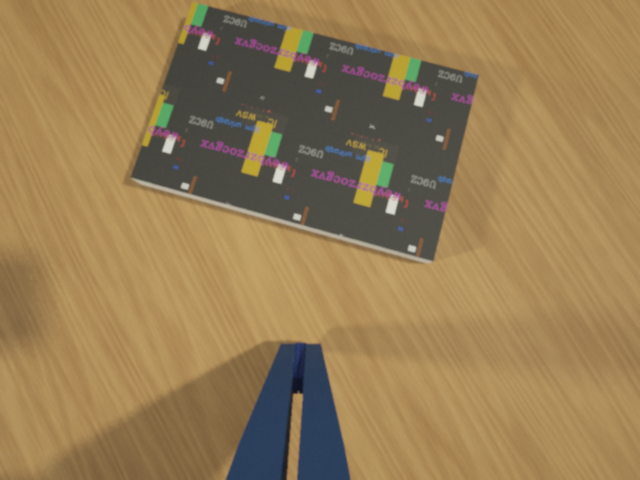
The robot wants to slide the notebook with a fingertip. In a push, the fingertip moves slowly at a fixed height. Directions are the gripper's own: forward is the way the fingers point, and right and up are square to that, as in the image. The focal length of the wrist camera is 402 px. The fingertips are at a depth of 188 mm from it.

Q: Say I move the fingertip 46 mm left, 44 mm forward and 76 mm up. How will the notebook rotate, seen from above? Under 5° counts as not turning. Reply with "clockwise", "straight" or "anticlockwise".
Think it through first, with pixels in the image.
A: The push goes from [301, 349] to [209, 168].
In the image, it goes mostly up.
The center of mass is at [307, 130].
The push's line passes left of the center of mass.
Pushing up, left of the center of mass, turns it clockwise.
Answer: clockwise
